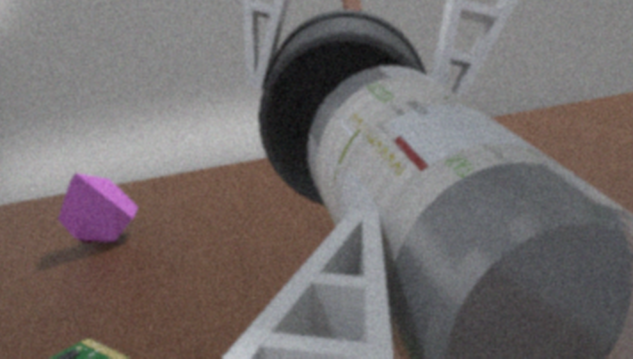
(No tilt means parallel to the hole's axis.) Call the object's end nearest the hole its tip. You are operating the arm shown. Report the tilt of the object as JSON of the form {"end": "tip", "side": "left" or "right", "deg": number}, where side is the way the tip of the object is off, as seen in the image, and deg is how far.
{"end": "tip", "side": "left", "deg": 14.3}
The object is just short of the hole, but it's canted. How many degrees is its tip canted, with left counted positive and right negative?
+14.3°
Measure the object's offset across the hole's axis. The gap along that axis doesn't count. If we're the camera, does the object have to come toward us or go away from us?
toward us
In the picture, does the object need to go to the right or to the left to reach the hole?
It needs to go to the left.
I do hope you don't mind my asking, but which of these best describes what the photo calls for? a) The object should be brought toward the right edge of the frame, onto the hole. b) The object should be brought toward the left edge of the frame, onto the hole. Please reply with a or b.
b
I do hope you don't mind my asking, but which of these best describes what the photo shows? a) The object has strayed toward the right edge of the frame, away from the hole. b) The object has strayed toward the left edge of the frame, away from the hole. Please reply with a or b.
a
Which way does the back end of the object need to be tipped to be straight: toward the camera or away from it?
The back end needs to be tipped toward the camera.
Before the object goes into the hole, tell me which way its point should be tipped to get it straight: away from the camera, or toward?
Away
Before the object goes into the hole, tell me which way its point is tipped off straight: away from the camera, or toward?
Toward
